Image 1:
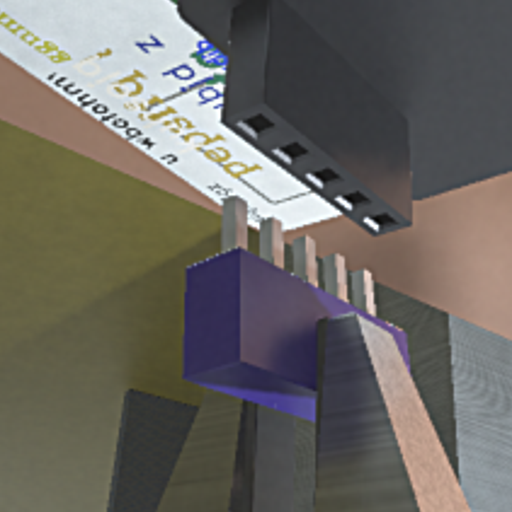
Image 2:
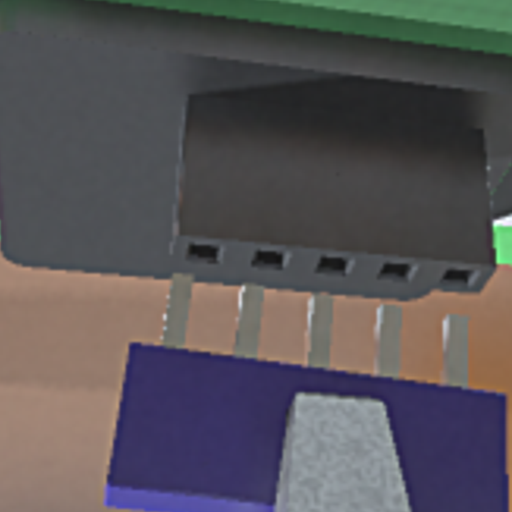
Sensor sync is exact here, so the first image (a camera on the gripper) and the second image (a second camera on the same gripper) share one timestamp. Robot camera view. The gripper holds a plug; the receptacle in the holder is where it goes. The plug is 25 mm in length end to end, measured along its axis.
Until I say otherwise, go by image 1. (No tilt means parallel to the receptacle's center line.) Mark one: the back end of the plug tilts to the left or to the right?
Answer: right

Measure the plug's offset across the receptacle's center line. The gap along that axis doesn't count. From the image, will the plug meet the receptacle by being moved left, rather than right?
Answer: No

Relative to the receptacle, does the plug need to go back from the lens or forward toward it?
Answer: Forward toward the lens, 6 mm.

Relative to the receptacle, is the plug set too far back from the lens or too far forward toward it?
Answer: Too far back from the lens, 6 mm.
